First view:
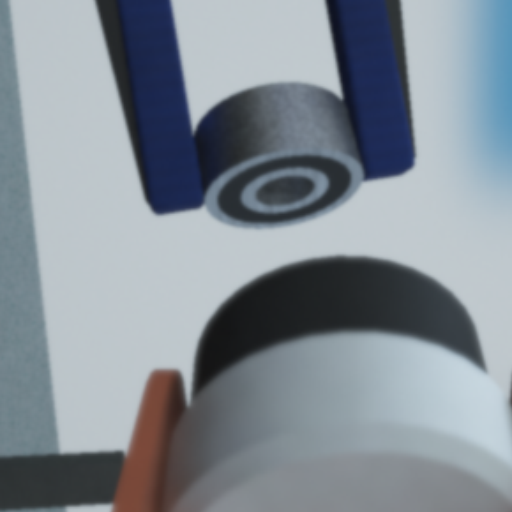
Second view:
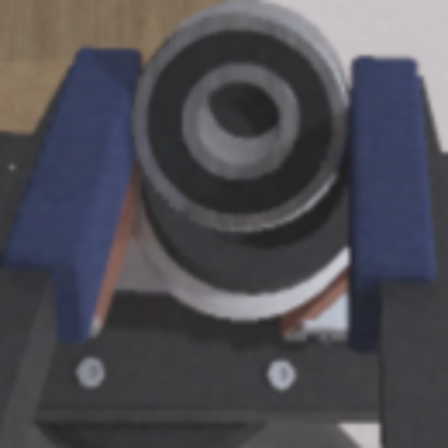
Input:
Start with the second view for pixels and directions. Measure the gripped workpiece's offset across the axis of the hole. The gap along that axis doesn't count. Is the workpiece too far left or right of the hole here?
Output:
left
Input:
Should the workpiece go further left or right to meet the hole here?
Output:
right
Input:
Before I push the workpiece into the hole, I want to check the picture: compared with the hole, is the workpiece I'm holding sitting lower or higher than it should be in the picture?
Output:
lower
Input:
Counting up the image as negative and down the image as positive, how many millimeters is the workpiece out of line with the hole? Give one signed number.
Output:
+1 mm
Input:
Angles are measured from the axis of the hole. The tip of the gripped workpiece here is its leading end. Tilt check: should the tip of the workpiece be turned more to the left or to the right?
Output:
left
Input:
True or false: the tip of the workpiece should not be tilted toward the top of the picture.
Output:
True
